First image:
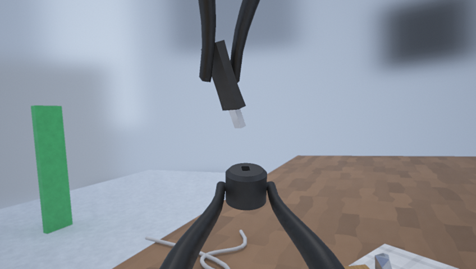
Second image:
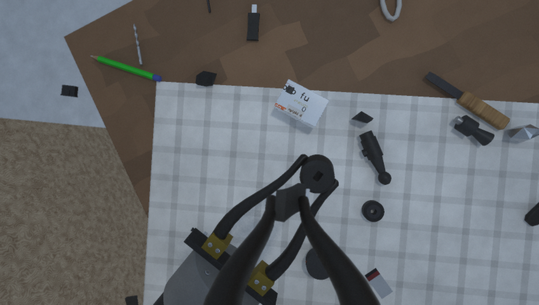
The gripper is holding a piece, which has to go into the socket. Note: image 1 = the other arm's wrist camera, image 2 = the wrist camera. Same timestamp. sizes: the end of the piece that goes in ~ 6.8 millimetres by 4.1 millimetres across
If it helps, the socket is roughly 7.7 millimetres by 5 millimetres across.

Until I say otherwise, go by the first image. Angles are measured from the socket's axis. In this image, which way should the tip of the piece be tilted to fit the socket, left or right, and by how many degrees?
Left, 19 degrees

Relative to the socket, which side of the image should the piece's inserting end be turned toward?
Left

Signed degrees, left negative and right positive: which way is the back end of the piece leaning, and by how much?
-19°

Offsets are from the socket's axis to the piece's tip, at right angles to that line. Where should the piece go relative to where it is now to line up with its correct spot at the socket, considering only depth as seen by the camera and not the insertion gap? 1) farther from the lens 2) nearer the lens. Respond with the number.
1

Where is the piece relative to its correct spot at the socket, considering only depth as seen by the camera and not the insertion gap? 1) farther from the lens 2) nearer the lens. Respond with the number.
2

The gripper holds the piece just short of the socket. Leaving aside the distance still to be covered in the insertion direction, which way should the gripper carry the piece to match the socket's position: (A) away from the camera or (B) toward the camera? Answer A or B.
A

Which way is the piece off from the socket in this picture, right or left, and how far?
Left, 3.4 mm
